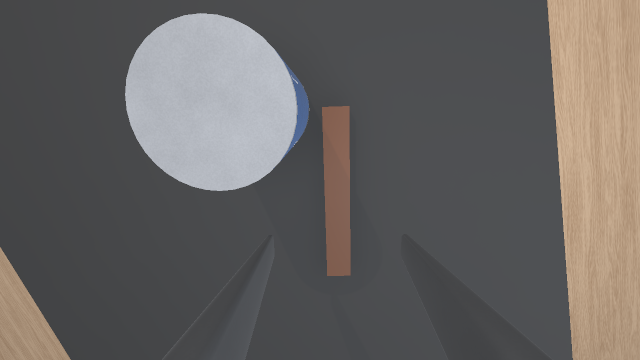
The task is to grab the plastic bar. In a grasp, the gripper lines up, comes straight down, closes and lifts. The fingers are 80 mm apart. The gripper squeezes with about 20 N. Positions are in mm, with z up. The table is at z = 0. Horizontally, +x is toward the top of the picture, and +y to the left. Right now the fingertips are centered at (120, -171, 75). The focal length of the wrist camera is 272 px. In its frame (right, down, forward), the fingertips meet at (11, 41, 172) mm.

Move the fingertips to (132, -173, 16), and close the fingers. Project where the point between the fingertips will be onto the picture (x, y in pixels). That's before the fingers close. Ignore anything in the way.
(335, 197)

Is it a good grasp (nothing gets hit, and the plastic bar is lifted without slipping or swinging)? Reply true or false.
false
